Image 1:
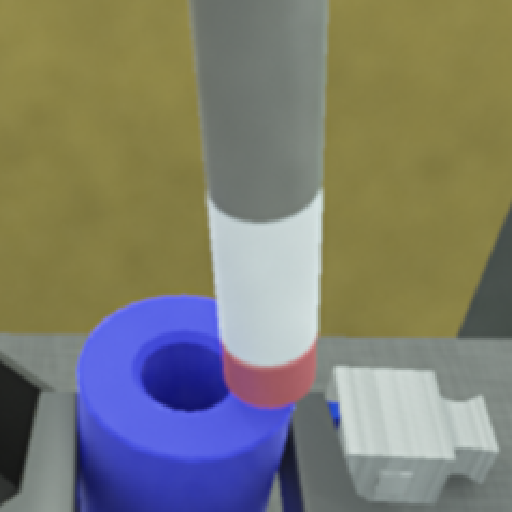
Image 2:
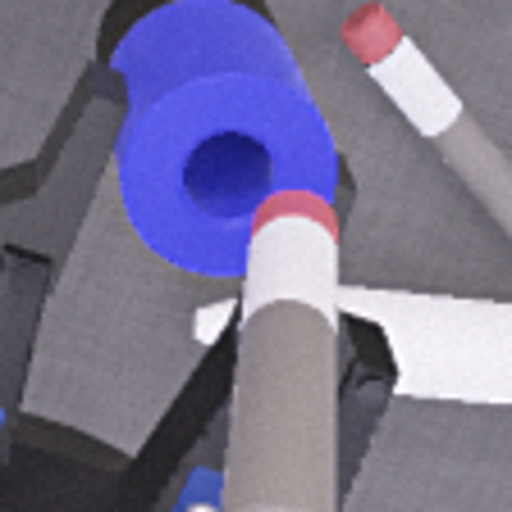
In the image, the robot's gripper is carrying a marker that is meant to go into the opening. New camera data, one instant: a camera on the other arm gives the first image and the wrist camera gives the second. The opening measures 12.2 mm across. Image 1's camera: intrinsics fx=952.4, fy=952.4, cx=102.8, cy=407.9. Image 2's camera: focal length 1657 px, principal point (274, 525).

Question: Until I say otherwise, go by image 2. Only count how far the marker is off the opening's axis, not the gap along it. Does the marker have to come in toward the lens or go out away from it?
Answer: in

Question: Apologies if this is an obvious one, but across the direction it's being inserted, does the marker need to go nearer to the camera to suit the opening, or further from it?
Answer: nearer

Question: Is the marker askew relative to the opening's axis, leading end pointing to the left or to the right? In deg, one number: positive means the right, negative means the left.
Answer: 10

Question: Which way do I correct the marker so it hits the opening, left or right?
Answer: left

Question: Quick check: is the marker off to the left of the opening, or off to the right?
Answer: It's off to the right.
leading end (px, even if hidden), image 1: (269, 375)
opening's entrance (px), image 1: (187, 370)
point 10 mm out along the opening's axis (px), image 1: (193, 315)
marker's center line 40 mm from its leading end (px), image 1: (261, 118)
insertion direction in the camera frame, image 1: [-0.01, 0.63, 0.77]
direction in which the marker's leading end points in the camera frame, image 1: [0.16, 0.56, 0.81]
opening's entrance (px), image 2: (230, 179)
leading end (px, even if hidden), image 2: (294, 225)
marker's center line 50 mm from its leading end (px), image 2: (283, 420)
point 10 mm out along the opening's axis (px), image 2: (240, 210)
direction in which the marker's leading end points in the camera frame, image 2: [0.03, -0.57, 0.82]
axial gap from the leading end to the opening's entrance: 1.9 mm
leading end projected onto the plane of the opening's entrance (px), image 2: (292, 220)
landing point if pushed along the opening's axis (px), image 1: (267, 385)

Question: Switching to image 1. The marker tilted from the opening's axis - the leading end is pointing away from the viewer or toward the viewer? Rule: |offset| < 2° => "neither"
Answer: away

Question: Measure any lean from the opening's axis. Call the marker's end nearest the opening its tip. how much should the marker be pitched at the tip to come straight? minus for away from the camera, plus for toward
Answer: +6°
